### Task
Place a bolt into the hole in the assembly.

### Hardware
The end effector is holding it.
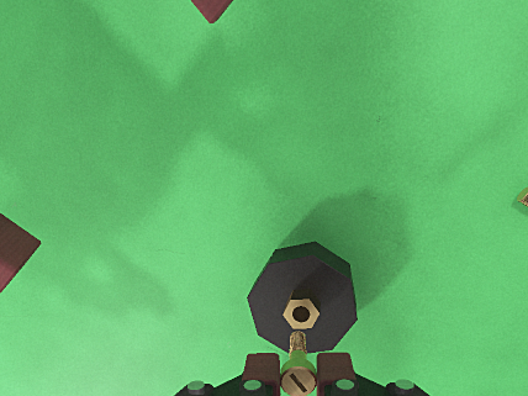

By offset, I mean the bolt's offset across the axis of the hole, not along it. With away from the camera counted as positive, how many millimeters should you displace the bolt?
-2.8 mm

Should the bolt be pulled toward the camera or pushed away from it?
pulled

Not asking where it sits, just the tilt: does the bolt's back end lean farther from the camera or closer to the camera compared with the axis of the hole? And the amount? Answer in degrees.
2 degrees closer

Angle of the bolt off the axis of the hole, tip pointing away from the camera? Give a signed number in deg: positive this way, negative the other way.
2

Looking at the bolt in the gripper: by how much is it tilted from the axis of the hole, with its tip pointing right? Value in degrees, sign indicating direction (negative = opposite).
-5

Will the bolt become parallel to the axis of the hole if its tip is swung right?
Yes
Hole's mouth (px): (301, 314)
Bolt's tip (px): (297, 337)
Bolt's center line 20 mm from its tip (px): (298, 365)
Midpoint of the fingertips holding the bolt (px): (298, 375)
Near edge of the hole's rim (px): (302, 306)
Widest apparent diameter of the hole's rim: 18 px
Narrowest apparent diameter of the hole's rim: 16 px
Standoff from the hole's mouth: 14.2 mm
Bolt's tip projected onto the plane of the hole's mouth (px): (300, 320)
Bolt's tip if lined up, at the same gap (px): (297, 330)
